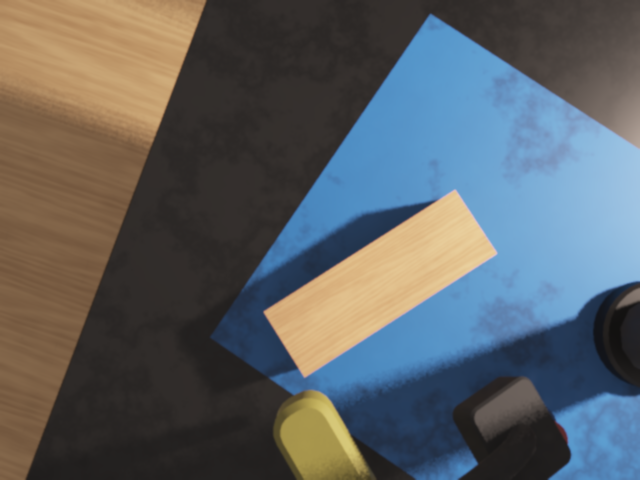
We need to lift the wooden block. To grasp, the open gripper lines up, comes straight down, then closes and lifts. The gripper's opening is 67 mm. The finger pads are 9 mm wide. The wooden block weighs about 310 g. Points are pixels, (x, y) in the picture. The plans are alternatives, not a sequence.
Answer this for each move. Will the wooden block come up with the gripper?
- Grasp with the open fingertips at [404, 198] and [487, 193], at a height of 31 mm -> No
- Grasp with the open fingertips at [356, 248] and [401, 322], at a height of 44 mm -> Yes
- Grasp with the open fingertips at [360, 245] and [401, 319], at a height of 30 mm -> Yes
